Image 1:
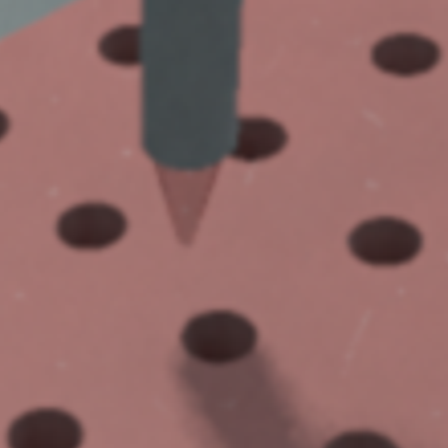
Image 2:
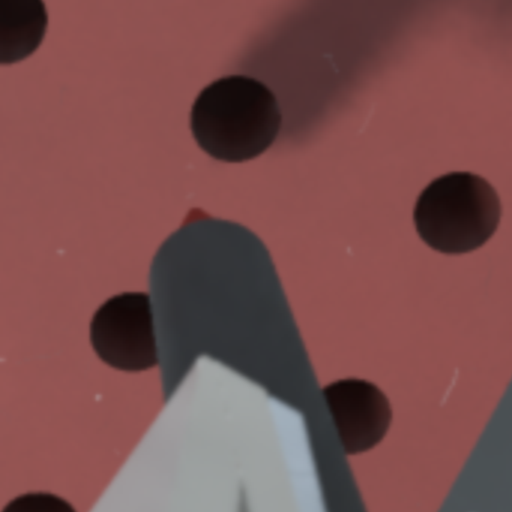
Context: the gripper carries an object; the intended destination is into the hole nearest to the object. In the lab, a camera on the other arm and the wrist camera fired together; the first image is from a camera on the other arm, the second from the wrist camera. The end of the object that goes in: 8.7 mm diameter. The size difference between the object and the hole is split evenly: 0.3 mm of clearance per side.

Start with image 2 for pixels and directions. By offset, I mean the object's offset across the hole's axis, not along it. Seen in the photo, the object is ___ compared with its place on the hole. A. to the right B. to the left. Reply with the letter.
B
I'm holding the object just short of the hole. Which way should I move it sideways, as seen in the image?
Right.
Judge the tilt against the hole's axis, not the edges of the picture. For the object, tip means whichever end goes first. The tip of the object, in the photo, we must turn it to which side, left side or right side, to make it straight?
right
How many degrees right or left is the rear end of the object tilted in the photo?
2° right.
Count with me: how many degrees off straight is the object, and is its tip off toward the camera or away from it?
2 degrees, away from the camera.
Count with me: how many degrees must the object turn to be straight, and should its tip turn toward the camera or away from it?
2 degrees, toward the camera.
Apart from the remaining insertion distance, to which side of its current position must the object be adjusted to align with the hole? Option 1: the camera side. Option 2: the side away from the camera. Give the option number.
1
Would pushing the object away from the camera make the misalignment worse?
Yes
